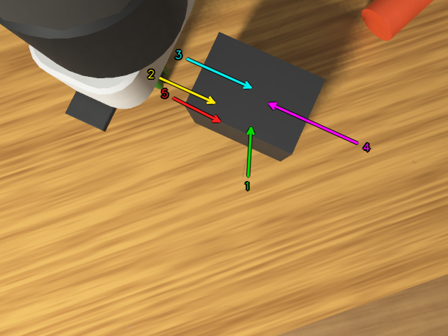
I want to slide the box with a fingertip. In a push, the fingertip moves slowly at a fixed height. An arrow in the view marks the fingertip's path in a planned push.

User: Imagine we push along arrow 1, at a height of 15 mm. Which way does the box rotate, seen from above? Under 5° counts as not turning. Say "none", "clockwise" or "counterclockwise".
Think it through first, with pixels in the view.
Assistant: The push goes from (248, 176) to (250, 128).
In the view, it goes mostly up.
The center of mass is at (252, 103). Projected to the push's height, it's at (251, 109).
The push's line passes through the center of mass.
Pushing up, through the center of mass, slides it with almost no turn.
Answer: none
